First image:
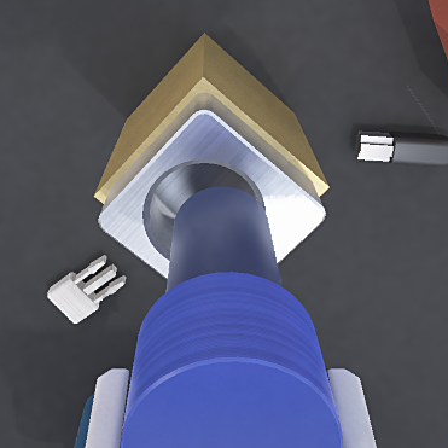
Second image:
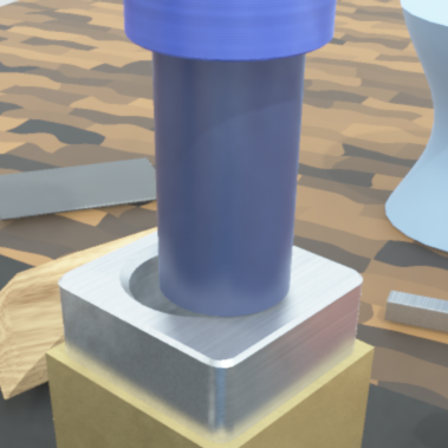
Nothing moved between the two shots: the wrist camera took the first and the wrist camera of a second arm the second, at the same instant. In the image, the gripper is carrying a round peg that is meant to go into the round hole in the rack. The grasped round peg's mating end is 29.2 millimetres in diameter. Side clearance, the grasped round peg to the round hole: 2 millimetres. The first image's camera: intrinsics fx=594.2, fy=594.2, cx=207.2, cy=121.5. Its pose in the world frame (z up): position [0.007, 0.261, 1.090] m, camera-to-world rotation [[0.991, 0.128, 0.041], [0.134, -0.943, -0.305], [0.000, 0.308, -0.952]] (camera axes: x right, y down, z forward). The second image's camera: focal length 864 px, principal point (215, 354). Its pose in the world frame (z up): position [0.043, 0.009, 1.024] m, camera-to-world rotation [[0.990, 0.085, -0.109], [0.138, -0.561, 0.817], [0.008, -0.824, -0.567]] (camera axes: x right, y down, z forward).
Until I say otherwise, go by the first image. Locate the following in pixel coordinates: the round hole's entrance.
(204, 216)
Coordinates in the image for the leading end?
(221, 230)
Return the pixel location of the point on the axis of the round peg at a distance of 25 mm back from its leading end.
(223, 276)
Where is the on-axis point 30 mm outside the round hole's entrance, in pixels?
(203, 271)
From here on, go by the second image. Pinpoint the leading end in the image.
(224, 281)
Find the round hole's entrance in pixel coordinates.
(201, 273)
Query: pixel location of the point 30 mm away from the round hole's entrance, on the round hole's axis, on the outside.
(201, 146)
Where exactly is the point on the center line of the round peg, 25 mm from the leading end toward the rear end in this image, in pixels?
(226, 175)
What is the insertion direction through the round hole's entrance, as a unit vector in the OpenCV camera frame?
[-0.01, 0.82, 0.57]
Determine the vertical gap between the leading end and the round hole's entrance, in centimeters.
0.06 cm
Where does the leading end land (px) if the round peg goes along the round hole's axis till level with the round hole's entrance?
(224, 283)
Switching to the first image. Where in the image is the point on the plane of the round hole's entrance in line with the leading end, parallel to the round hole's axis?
(221, 229)
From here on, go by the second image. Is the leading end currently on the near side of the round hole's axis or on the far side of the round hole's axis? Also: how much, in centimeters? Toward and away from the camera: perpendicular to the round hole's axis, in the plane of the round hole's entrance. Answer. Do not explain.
Near side, 0.43 cm
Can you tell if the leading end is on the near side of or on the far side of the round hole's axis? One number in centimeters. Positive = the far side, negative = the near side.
-0.43
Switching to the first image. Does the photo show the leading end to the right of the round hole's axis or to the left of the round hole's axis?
Right
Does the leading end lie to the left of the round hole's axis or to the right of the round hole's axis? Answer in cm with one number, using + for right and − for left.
+0.51
